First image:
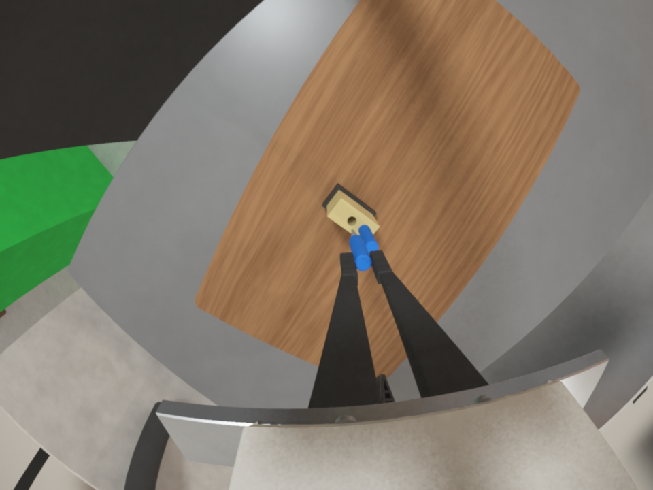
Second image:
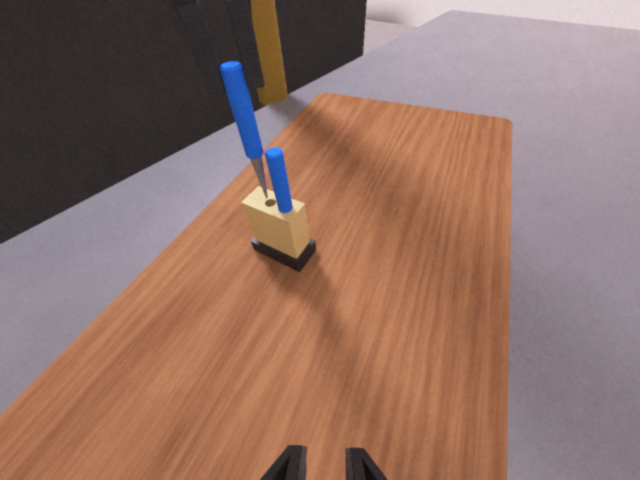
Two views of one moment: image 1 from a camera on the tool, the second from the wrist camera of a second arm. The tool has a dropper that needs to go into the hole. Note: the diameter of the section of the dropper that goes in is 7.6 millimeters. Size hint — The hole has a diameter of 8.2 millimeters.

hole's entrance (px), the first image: (351, 221)
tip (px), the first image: (352, 229)
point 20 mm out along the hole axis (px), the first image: (354, 227)
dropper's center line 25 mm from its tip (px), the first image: (355, 238)
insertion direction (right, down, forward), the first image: [0.00, -0.33, 0.94]
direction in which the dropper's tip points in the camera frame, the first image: [0.00, -0.30, 0.95]
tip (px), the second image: (266, 197)
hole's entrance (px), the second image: (270, 202)
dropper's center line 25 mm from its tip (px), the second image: (258, 166)
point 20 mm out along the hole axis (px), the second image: (264, 180)
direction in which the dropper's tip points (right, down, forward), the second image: [0.06, 0.65, 0.76]
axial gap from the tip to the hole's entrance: 9.4 mm
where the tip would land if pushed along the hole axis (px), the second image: (269, 207)
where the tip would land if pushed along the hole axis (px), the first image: (351, 226)
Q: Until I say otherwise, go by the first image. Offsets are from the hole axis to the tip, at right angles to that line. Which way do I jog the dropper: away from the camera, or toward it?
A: toward
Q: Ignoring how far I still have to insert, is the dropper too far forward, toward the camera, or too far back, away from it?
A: It's too far back.
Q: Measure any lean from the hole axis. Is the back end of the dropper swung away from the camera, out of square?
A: No
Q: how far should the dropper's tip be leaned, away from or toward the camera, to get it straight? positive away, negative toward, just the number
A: -2.1°
